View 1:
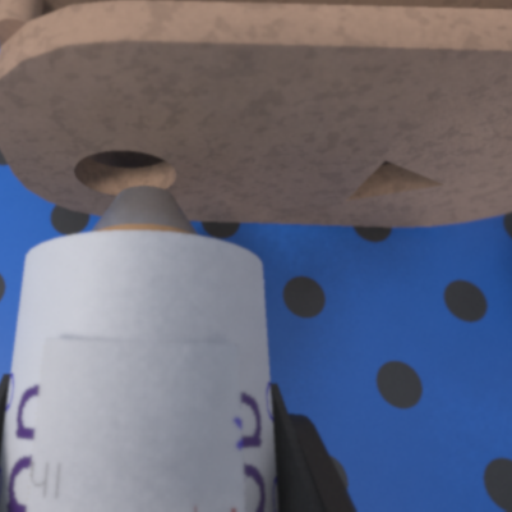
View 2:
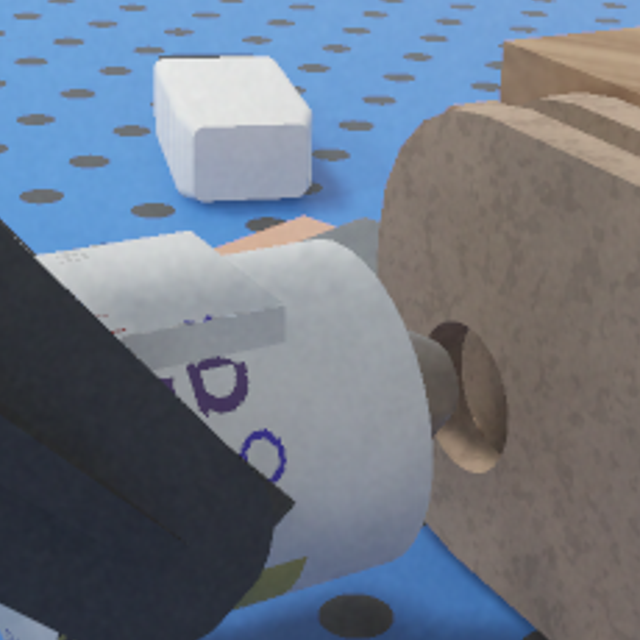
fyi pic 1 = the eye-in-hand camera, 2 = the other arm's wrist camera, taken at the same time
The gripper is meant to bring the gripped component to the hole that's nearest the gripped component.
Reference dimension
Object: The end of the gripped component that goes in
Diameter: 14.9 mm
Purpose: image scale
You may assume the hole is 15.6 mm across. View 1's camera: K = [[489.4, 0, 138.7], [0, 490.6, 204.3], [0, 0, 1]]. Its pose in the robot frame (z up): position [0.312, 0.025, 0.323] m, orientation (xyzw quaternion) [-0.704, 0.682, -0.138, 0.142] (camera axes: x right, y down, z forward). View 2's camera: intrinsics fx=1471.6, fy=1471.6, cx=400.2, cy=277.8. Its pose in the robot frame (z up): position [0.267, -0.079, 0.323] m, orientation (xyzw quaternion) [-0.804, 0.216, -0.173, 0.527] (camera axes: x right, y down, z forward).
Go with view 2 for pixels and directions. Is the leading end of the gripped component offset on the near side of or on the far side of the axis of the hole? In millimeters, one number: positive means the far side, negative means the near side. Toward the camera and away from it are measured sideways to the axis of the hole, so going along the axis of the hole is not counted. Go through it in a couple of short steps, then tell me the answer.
View 2: tip at [436, 379], hole at [462, 397]
View 1: tip at [145, 197], hole at [125, 175]
Let g be the gap along the axis, d the offset away from view 2's camera, and s the offset downward in view 2
s ≈ -2.3 mm
In view 2 it looks 2.0 mm out along the axis: 0.85 g + 0.53 d = 2.0
In view 1 it looks 3.0 mm across the axis (right is positive): -0.82 d + 0.57 s = 3.0
Solving: g = 5.6 mm, d = -5.3 mm
=> -5.3
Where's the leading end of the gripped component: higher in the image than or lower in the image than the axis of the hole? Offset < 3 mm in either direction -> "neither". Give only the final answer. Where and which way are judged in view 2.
neither
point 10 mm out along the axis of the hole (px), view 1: [122, 237]
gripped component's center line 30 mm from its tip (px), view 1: [138, 435]
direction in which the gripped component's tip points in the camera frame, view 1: [0.03, -0.92, 0.39]
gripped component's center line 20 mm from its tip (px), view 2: [248, 424]
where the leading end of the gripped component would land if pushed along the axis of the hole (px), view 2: [484, 367]
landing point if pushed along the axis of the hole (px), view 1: [146, 161]
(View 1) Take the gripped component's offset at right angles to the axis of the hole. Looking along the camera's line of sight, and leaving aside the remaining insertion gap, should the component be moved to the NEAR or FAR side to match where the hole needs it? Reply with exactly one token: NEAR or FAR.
FAR
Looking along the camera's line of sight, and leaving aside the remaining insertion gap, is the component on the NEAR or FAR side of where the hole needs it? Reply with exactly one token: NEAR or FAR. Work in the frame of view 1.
NEAR
